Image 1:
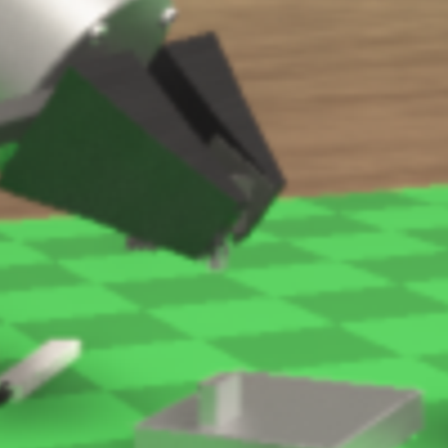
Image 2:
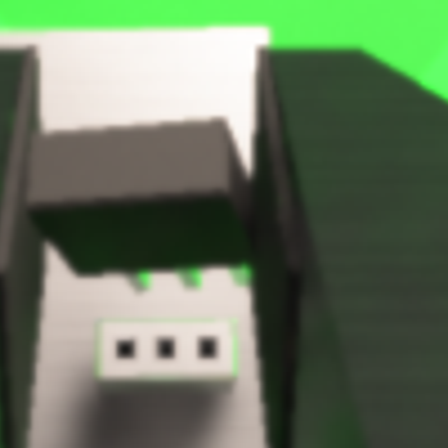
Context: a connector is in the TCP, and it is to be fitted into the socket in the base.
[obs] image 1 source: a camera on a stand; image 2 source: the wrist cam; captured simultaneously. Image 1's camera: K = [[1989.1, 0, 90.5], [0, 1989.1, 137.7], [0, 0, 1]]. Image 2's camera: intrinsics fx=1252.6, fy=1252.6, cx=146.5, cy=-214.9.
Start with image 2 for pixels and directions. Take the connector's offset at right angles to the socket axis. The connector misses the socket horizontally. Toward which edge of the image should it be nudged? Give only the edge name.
left

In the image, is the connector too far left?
No

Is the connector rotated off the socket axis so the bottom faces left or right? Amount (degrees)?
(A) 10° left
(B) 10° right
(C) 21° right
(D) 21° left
B

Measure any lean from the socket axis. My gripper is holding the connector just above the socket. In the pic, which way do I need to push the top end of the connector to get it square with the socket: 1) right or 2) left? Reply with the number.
1
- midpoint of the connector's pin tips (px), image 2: (192, 281)
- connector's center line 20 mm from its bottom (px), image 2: (129, 169)
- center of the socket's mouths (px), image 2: (166, 348)
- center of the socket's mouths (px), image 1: (218, 377)

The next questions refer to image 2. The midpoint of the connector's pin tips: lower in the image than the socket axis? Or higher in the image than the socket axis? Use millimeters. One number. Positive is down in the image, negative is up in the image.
-1.1

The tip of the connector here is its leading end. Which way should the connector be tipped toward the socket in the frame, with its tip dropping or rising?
rising

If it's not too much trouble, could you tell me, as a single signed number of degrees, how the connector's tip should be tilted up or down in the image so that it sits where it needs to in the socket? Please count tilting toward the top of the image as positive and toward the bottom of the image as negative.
+7°
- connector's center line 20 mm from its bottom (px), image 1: (233, 182)
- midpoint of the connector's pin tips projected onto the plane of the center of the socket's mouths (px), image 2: (191, 334)
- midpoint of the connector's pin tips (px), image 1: (217, 270)
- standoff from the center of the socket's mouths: 25.0 mm
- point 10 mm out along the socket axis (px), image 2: (164, 330)
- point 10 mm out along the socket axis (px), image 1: (218, 333)
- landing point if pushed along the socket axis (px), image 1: (219, 379)
